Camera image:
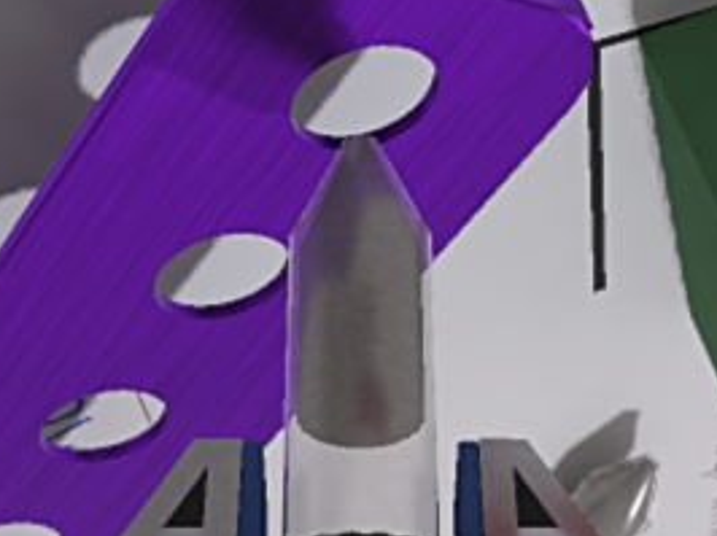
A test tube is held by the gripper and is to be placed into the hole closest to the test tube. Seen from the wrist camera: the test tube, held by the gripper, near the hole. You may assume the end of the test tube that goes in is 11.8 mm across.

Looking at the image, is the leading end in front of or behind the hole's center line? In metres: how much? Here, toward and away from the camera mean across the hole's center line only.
0.0006 m in front
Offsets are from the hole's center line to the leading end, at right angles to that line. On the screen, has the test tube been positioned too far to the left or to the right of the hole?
It has been positioned too far to the left.
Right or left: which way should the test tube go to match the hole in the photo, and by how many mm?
Right, 1.6 mm
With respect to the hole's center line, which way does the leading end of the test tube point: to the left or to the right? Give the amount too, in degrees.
15° right
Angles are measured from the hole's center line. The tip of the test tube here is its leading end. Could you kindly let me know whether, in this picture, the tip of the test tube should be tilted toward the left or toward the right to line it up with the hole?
The tip should be tilted toward the left.
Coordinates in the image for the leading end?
[360, 143]
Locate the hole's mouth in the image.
[365, 99]
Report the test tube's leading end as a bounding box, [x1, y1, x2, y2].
[343, 133, 377, 154]
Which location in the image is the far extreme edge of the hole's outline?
[380, 143]
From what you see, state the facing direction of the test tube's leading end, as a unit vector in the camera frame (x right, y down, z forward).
[-0.01, -0.82, 0.58]
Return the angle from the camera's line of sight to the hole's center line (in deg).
51
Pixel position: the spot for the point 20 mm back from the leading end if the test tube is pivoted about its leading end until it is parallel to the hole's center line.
[424, 332]
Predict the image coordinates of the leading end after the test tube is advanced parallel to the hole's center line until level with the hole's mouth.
[346, 102]
